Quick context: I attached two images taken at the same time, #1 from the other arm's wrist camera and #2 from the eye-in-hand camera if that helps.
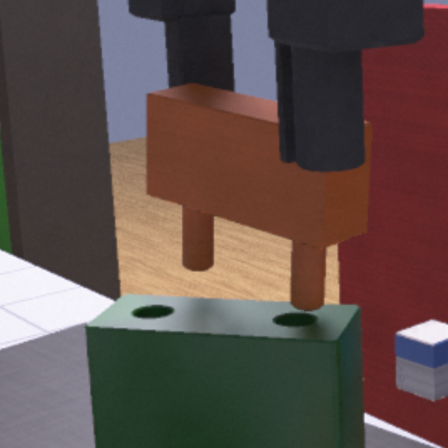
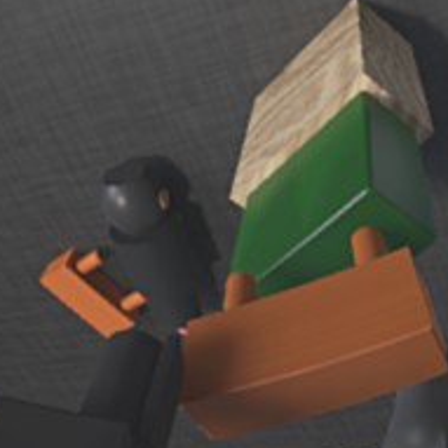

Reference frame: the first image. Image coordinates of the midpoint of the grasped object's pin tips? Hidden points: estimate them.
[250, 285]
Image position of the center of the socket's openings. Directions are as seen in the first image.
[222, 315]
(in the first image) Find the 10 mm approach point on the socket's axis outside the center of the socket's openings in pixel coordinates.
[219, 264]
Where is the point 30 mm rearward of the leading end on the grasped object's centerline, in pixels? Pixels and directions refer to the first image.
[253, 135]
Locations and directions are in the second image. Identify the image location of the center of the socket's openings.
[324, 278]
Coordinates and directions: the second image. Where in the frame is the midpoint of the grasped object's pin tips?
[303, 260]
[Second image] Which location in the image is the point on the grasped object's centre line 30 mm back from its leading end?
[312, 368]
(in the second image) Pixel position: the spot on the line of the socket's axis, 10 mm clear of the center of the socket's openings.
[323, 310]
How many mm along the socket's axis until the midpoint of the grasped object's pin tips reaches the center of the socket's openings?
3.3 mm
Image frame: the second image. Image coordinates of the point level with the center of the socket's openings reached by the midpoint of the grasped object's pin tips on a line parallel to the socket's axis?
[304, 250]
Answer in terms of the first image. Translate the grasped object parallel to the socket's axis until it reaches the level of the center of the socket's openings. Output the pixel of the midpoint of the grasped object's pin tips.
[251, 301]
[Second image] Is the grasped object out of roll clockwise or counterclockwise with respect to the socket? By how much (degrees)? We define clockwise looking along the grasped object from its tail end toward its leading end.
clockwise, 25 deg
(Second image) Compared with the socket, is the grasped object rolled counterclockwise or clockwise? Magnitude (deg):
clockwise, 25 deg
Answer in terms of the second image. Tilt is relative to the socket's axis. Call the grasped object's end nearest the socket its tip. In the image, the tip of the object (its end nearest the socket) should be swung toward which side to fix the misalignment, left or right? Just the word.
right
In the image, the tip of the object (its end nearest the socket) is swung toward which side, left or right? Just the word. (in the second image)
left
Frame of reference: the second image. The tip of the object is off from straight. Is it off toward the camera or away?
away
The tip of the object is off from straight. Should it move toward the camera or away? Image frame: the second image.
toward
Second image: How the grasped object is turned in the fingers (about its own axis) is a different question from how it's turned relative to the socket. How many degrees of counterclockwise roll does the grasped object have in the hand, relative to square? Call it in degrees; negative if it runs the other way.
25
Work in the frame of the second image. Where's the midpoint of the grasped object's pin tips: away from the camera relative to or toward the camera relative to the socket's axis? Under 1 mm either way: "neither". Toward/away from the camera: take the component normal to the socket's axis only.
toward
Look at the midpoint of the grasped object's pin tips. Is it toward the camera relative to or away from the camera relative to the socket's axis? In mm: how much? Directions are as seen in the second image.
toward, 7.9 mm
